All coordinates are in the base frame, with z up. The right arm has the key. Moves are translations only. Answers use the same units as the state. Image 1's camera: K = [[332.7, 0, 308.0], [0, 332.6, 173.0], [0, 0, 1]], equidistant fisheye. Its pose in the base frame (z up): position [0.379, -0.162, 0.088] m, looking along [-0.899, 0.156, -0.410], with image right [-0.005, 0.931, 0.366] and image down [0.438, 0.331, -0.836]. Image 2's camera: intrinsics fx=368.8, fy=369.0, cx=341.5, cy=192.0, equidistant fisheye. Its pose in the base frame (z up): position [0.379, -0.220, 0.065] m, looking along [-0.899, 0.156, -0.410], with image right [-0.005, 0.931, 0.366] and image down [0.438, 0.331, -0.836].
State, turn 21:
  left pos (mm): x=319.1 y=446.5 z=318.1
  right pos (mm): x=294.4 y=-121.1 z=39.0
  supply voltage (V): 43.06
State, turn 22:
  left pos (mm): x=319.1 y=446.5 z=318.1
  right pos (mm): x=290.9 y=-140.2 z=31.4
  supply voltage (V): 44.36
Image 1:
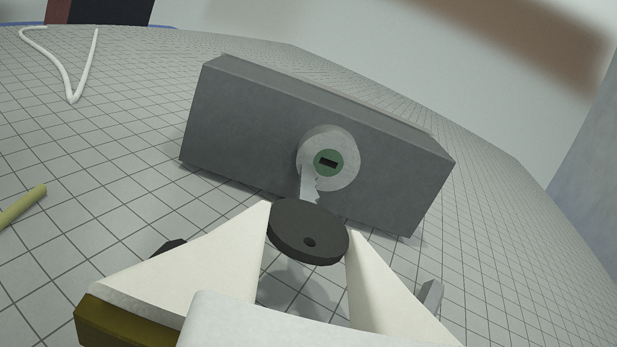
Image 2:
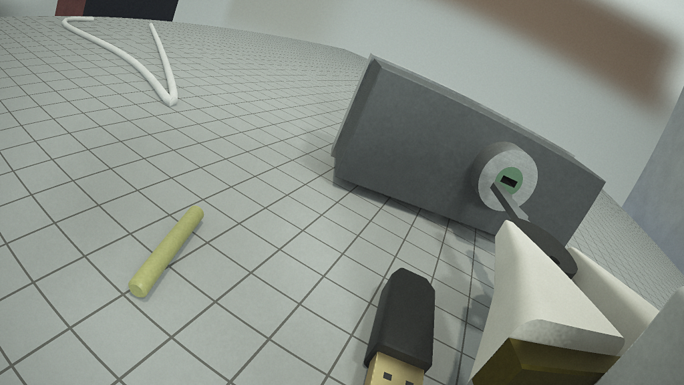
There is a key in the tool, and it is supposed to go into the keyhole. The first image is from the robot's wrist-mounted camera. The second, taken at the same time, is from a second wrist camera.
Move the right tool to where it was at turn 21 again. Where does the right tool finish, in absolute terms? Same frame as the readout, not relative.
x=294.4 y=-121.1 z=39.0

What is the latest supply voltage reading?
44.36 V

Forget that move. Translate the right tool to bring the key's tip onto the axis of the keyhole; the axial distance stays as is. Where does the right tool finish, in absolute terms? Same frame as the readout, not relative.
x=290.9 y=-132.2 z=33.7
